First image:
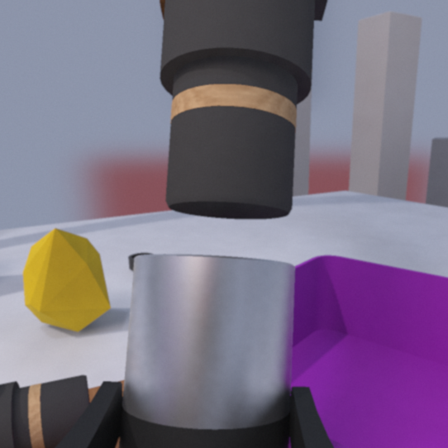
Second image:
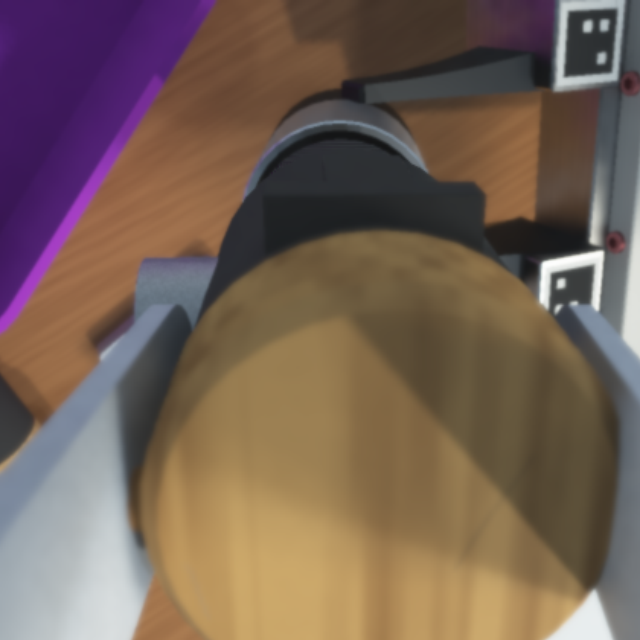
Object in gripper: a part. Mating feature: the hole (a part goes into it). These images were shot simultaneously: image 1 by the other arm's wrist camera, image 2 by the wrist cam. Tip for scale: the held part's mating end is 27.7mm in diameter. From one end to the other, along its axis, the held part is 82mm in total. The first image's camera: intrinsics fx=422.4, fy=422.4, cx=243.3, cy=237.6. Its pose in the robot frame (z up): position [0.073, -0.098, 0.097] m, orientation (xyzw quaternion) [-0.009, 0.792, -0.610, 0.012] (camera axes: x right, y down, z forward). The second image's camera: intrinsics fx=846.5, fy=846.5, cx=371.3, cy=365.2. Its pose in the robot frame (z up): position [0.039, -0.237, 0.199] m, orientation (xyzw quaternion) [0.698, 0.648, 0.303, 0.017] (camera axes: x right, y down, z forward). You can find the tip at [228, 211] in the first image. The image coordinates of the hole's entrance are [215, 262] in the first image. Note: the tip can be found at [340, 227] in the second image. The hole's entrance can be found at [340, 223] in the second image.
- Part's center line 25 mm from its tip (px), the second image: [349, 275]
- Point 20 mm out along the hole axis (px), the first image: [220, 172]
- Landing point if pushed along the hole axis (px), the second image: [341, 210]
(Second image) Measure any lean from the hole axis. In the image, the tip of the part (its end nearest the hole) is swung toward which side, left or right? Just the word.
left
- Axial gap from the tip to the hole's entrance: 11.2 mm
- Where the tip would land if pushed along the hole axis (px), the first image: [226, 262]
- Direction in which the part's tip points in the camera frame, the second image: [-0.08, -0.40, 0.91]
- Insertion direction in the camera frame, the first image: [-0.05, 0.99, -0.13]
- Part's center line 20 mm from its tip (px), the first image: [233, 122]
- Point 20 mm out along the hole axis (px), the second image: [339, 257]
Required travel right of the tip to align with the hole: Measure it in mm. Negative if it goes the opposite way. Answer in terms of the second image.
-0.1
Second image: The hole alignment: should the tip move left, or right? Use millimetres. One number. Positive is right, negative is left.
-0.1
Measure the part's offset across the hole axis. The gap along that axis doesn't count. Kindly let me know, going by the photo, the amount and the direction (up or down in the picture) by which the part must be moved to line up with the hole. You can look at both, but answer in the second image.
Down, 2.3 mm
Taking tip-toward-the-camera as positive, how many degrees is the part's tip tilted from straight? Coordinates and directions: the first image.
-3.0 degrees
